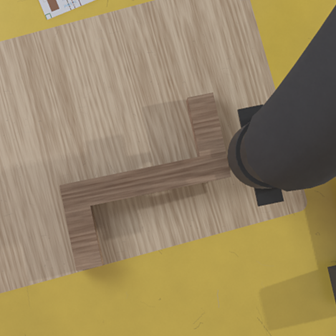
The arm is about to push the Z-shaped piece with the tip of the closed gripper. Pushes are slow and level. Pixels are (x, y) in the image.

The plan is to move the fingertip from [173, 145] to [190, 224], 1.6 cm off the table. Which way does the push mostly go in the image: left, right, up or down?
down

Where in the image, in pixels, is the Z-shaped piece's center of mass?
[145, 181]

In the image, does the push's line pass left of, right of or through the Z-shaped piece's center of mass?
Right of it

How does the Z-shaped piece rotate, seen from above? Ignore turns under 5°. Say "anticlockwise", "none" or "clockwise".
clockwise
